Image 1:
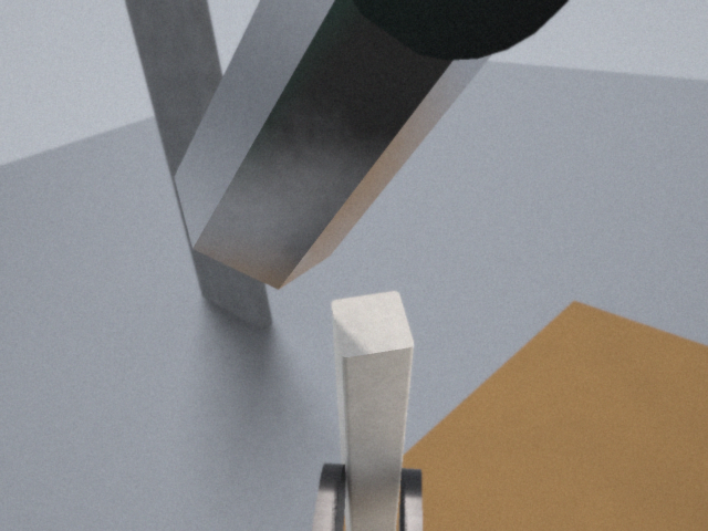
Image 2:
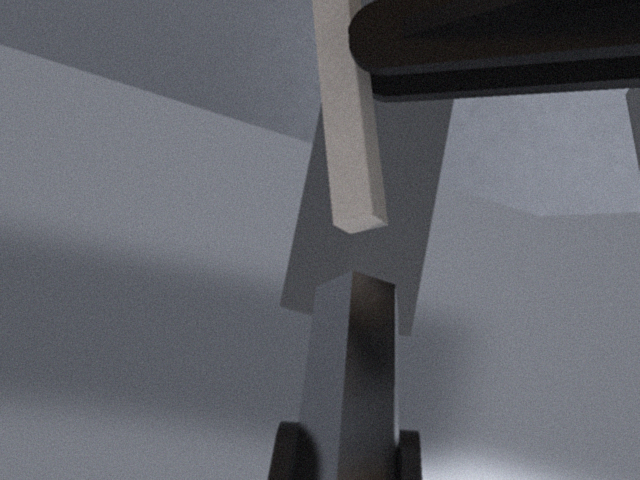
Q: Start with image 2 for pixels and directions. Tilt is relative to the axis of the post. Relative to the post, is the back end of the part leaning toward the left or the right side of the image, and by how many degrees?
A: Toward the left side, 7 degrees
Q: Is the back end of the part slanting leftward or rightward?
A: It slants leftward.
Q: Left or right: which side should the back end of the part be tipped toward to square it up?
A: Right
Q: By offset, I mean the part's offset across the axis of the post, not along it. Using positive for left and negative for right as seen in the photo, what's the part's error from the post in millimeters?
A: +1.7 mm
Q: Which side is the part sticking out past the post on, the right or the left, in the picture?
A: left
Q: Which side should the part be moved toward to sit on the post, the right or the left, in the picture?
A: right
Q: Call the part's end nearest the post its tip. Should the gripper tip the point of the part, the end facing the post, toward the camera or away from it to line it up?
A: Toward the camera
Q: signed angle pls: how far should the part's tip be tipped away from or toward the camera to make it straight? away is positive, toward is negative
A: -30°
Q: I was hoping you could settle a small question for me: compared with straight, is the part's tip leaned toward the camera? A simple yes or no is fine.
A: No
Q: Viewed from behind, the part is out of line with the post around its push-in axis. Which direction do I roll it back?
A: Counterclockwise
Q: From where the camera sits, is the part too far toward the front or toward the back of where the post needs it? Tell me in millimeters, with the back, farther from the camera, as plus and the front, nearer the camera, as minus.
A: +10.3 mm
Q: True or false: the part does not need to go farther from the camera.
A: True
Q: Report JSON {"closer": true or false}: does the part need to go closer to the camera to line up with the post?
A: {"closer": true}
